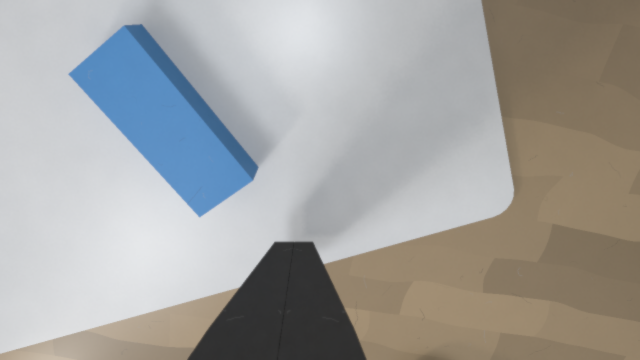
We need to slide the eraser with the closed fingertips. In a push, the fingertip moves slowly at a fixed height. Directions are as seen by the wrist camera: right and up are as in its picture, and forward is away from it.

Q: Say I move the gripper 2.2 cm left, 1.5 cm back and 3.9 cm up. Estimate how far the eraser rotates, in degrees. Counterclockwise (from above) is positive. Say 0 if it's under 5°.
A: 12

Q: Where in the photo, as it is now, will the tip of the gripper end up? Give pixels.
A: [225, 146]

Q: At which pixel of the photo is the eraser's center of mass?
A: [171, 124]

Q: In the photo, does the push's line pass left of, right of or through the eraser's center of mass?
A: Right of it

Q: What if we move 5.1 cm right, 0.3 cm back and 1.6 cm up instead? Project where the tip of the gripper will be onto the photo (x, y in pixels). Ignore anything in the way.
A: [434, 211]

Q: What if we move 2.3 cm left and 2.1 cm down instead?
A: [232, 311]
